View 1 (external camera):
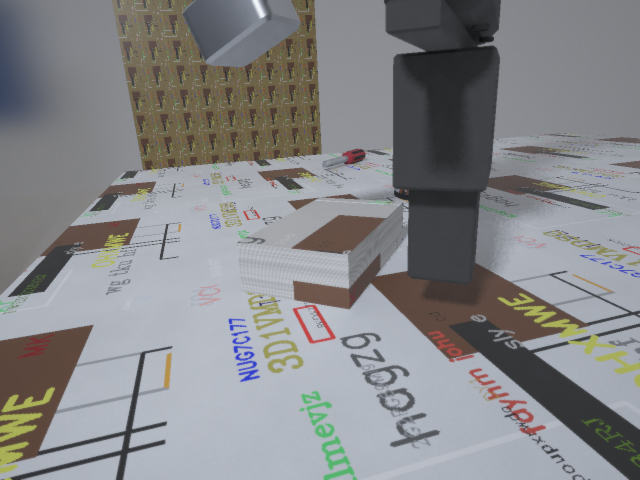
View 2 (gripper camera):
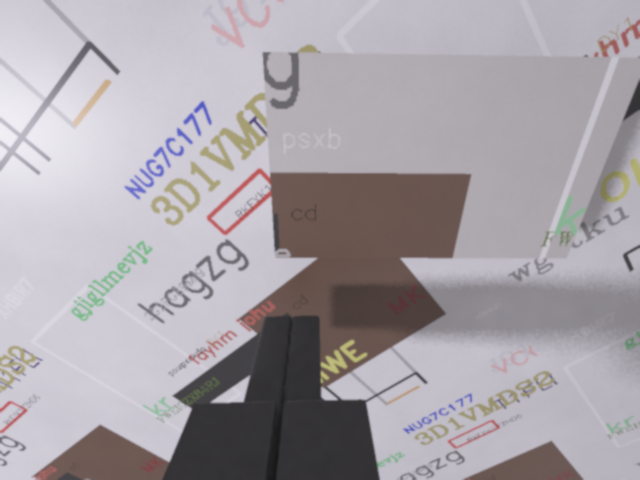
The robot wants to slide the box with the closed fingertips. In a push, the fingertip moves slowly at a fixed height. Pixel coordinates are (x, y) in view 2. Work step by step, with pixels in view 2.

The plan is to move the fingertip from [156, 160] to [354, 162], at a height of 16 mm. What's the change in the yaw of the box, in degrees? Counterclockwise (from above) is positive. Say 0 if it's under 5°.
Center of mass: [422, 163]
Looking along the push, its line passes 1 mm left of the center of mass.
That leaves almost no lever to turn it.
Answer: 0
